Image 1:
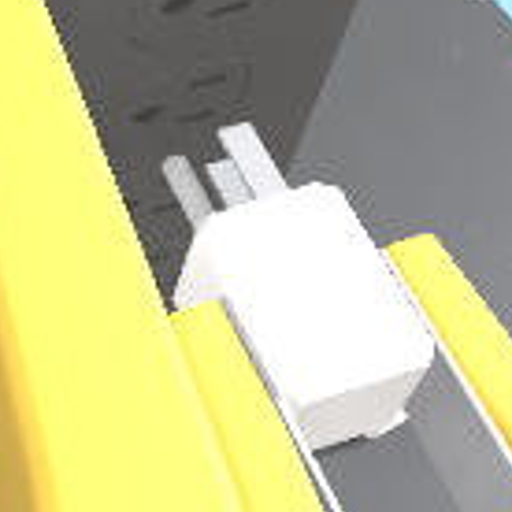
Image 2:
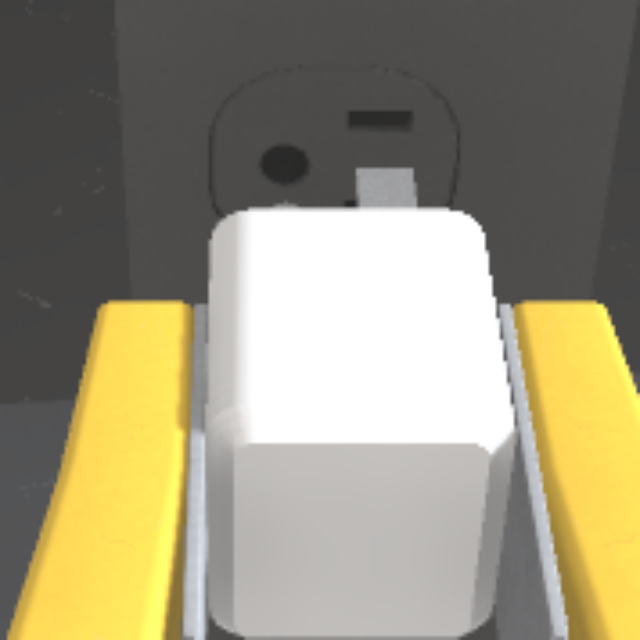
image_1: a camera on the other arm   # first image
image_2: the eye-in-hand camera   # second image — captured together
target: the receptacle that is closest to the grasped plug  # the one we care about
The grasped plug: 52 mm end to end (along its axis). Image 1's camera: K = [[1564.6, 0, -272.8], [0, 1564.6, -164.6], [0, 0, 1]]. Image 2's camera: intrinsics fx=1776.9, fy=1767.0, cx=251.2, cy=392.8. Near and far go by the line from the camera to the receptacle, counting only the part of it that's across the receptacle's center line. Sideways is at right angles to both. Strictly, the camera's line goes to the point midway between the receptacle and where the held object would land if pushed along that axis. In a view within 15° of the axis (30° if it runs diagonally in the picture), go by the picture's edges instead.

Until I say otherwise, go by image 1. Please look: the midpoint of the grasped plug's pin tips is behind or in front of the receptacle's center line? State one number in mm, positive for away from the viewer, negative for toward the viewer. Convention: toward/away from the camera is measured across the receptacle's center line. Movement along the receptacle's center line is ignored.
0.2

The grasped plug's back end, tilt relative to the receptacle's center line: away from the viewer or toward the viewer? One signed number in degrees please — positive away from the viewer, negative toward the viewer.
0

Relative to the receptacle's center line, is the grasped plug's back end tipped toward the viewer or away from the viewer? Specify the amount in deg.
0°
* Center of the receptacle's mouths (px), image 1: [176, 107]
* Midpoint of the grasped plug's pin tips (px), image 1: [200, 151]
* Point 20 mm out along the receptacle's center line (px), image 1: [226, 197]
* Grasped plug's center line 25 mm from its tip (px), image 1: [266, 270]
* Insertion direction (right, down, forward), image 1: [-0.27, -0.71, 0.65]
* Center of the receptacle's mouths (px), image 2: [333, 166]
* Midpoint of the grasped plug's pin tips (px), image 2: [336, 217]
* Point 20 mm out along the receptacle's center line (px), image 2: [339, 268]
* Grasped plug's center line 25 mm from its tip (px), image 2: [345, 357]
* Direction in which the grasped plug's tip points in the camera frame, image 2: [0.00, -0.66, 0.75]
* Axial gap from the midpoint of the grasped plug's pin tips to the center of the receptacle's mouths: 9.9 mm
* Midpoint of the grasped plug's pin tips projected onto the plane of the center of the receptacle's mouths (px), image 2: [333, 168]
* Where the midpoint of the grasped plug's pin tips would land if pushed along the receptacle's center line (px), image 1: [176, 108]

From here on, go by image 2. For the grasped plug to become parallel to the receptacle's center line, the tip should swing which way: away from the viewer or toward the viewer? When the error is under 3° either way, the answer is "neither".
neither
